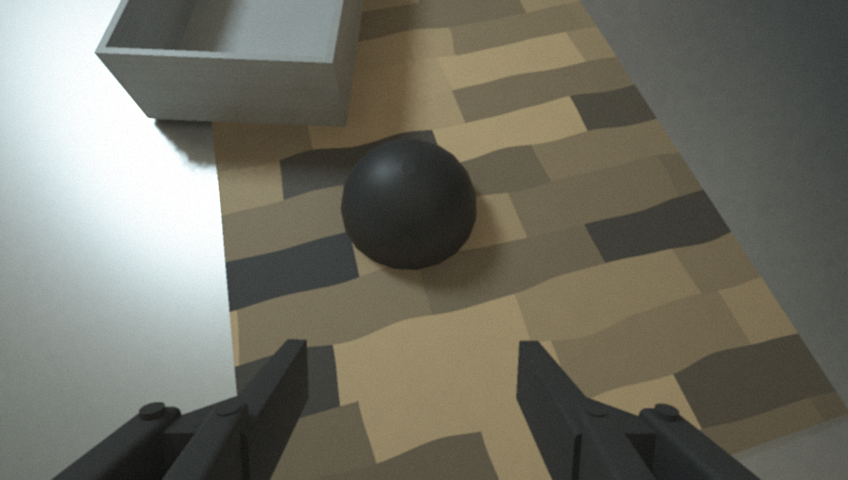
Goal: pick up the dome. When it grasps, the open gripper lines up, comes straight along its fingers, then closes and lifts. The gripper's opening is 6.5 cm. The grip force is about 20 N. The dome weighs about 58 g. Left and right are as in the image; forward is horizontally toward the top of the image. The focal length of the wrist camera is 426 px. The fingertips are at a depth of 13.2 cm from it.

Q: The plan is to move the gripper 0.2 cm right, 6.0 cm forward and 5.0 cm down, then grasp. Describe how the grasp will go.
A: A finger catches its edge, and pushes it aside.

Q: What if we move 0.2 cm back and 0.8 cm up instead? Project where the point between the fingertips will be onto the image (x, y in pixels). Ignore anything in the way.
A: (413, 372)

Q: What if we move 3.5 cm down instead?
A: (413, 384)
